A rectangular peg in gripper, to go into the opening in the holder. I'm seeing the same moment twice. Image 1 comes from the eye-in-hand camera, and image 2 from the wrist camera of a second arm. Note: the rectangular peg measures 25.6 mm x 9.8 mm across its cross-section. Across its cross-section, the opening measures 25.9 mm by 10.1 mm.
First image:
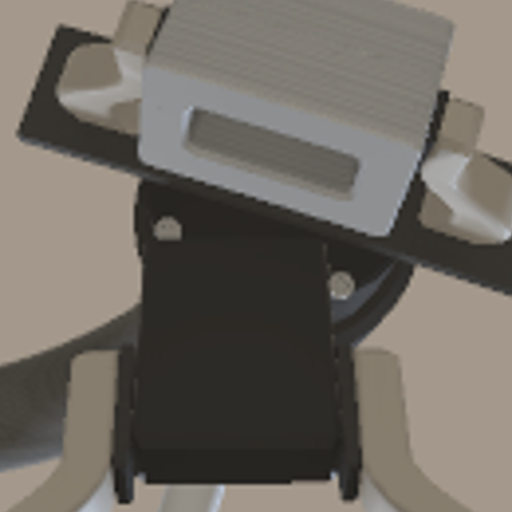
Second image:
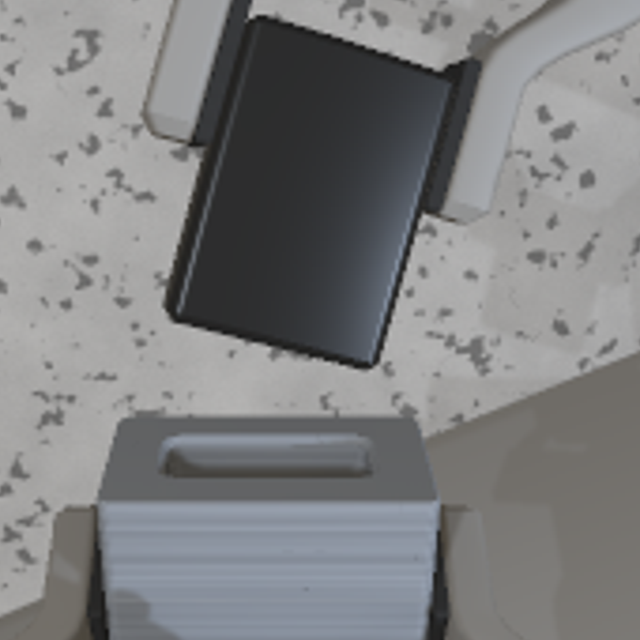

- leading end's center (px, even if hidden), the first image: (235, 257)
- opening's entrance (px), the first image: (270, 155)
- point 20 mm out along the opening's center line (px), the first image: (230, 266)
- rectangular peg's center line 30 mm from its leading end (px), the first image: (236, 424)
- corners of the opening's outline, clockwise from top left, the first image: (189, 109), (361, 162), (348, 200), (185, 149)
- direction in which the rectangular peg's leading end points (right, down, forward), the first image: [-0.01, -0.78, 0.63]
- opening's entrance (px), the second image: (268, 455)
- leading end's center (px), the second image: (267, 343)
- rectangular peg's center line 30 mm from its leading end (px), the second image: (335, 98)
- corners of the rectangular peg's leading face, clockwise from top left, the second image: (169, 316), (351, 363), (367, 371), (174, 322)
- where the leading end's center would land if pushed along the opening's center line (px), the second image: (267, 467)
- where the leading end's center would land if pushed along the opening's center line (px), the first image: (267, 168)
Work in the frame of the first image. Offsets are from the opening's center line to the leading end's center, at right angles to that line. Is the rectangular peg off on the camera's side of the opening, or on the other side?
the other side
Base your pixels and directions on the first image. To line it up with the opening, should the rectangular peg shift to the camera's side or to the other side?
the camera's side
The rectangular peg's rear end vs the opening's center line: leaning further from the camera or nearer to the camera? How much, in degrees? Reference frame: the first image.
nearer, 18°
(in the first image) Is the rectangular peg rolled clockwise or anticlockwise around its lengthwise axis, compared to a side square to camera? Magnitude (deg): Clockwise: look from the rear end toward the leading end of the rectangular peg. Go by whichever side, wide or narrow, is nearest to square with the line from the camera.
0°
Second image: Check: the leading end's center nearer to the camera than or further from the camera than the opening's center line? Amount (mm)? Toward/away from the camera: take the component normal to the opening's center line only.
nearer, 3.4 mm
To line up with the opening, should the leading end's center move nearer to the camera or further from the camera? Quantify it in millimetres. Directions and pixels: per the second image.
further, 3.4 mm
